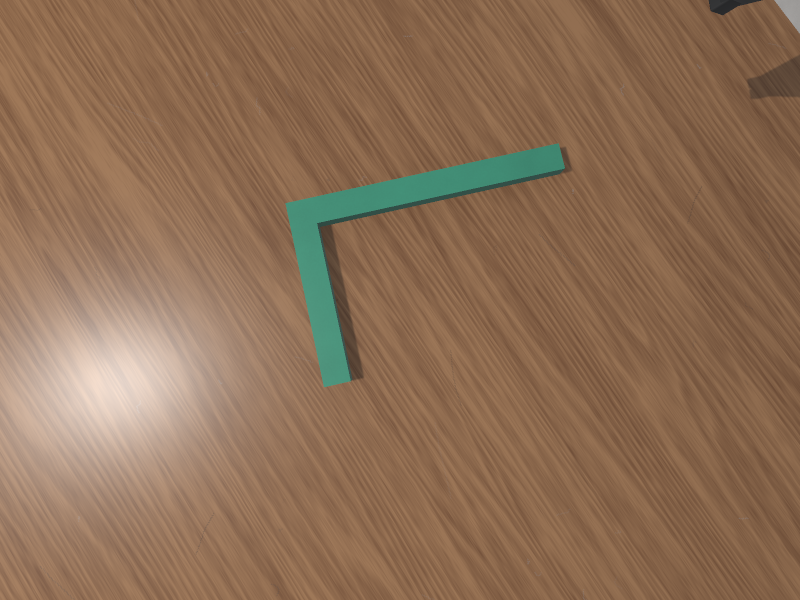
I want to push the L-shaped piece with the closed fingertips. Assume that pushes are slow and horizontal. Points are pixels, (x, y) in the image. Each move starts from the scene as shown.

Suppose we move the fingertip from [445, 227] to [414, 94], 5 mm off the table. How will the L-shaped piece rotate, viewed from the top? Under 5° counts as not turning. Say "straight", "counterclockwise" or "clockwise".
counterclockwise

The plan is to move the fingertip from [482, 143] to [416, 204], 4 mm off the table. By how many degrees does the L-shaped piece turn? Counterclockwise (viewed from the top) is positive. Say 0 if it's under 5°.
-13

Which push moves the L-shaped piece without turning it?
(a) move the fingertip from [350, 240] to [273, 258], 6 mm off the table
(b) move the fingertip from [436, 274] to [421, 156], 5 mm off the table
(a)

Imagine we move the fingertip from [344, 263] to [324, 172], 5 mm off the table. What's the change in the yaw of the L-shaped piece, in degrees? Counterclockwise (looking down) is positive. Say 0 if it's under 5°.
-18

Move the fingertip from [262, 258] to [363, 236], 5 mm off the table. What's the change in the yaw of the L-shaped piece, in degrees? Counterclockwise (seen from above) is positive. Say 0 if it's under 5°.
0

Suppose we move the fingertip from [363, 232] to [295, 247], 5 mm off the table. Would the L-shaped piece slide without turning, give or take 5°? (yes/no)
yes

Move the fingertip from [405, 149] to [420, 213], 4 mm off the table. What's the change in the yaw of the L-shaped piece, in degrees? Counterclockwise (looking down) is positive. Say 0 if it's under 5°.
-16

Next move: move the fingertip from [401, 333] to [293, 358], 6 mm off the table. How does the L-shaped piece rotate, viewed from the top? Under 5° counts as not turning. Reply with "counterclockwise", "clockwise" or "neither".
clockwise

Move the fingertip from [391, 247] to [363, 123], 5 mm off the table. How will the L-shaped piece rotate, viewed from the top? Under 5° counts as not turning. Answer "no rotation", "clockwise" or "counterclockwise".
no rotation
